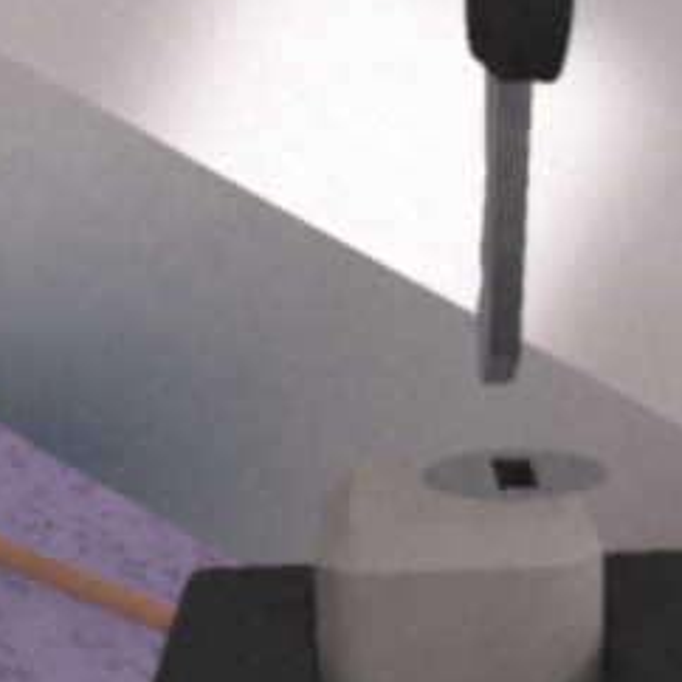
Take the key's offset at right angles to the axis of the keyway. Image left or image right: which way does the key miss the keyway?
Image left
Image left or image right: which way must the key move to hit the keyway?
Image right
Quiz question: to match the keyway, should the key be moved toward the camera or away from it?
Toward it
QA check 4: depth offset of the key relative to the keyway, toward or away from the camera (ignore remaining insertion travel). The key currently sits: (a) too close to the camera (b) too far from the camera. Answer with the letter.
b
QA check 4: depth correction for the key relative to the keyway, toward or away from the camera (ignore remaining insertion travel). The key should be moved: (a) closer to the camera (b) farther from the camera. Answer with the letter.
a
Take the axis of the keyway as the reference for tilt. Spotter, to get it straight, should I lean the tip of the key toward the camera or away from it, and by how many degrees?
Toward the camera, 6°
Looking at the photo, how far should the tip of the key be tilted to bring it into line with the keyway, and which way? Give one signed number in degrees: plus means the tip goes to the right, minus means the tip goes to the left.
3°
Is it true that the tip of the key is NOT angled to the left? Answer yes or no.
no
